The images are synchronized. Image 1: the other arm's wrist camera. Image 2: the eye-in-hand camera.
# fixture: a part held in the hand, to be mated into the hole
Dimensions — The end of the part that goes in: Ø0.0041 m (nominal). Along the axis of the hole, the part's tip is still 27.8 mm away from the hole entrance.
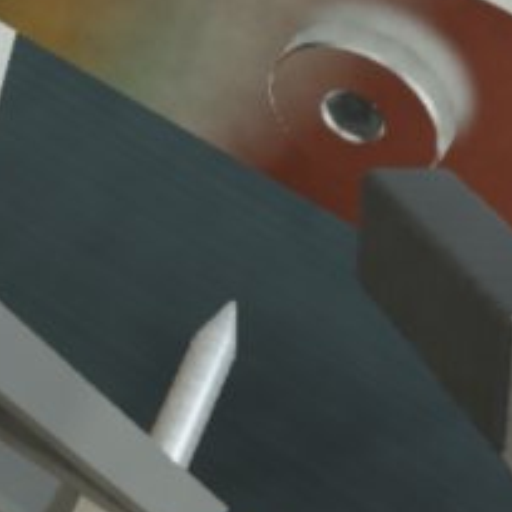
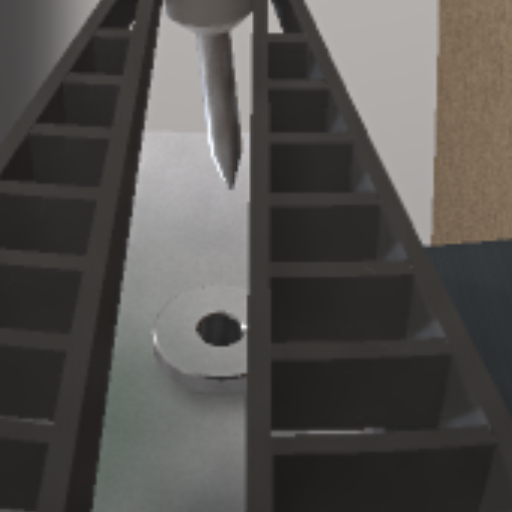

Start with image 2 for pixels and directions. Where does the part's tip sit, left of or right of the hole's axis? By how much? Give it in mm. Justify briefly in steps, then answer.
Tip at [230, 188], hole at [220, 329]
Gap along the axis ≈ 27.8 mm
Pushed straight in, it lands at [233, 327]
Its miss has a component of 12.5 px right
Scale that way ≈ 7.16 px/mm
Offset = 12.5 / 7.16 = 1.7 mm
Answer: 1.7 mm right
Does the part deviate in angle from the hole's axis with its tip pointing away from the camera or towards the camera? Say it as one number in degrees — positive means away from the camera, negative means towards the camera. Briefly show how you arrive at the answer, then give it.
Tip at [230, 188]
20 mm back along its center line: [215, 53]
If it were straight, that would be at [229, 64]
The difference has a component of 13.2 px away from the camera
At about 4.64 px/mm, that's 13.2 / 4.64 = 2.8 mm
Its rear end leans asin(2.8 / 20) = 8° that way, so its tip points towards the camera
Answer: -8
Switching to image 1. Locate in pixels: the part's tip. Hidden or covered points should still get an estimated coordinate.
[233, 302]
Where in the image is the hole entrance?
[352, 116]
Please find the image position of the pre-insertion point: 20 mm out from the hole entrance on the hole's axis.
[269, 239]
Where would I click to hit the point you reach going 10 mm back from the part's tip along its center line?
[201, 374]
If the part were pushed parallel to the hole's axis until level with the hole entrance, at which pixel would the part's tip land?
[351, 129]
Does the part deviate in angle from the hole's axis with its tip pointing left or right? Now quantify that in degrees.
8° left
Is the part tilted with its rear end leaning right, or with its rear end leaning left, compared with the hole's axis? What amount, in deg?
8° right
